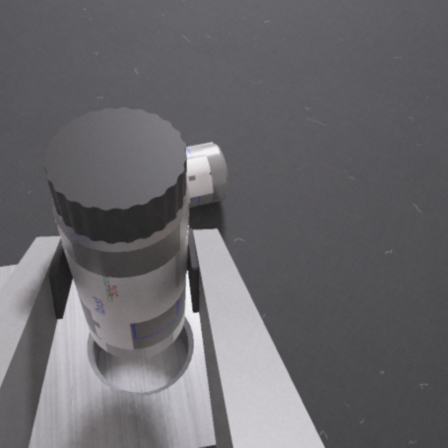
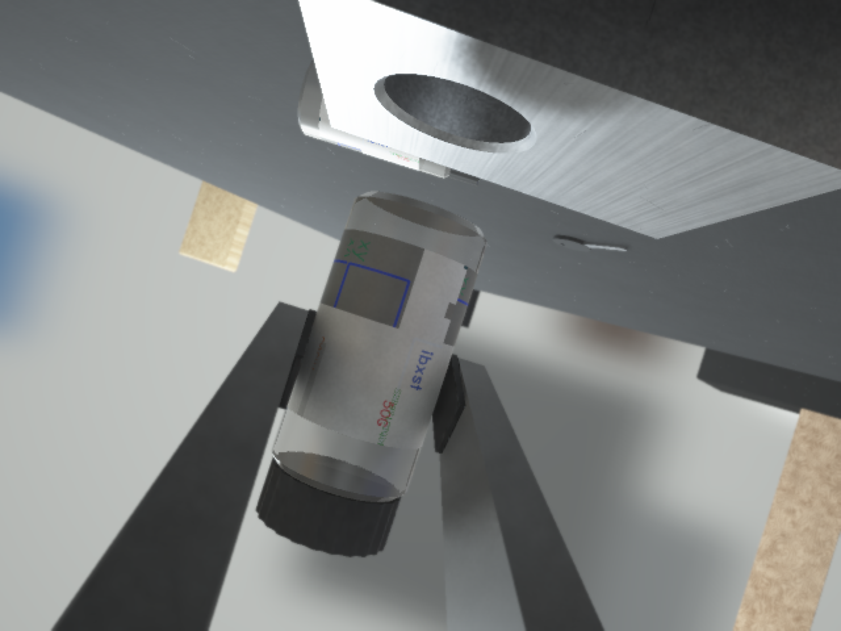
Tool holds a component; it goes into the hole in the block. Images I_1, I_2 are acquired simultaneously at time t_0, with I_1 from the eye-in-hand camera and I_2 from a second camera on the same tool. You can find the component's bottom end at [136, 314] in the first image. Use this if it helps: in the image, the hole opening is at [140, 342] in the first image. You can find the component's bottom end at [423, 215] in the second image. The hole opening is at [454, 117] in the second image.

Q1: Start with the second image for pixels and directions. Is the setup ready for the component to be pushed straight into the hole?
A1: Yes. It's lined up and straight, so slide it straight in.
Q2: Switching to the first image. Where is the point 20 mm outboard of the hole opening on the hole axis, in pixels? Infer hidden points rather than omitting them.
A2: [137, 318]
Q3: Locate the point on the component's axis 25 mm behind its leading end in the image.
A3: [131, 276]
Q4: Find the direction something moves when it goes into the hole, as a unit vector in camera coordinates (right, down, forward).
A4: [0.02, 0.62, 0.79]
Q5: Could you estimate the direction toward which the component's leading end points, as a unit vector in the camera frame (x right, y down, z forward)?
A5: [0.01, 0.61, 0.79]
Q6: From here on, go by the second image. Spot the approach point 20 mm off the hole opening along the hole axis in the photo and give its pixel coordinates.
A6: [428, 195]
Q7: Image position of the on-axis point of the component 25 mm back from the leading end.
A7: [390, 314]
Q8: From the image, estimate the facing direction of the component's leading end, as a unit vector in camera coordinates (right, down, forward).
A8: [0.31, -0.95, 0.03]
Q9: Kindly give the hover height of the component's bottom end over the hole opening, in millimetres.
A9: 25
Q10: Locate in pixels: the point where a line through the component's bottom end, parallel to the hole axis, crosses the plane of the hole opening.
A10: [455, 116]
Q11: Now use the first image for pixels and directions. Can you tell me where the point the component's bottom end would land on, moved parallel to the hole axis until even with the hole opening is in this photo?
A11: [140, 345]
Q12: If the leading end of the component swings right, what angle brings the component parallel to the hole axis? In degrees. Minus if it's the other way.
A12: 0.2
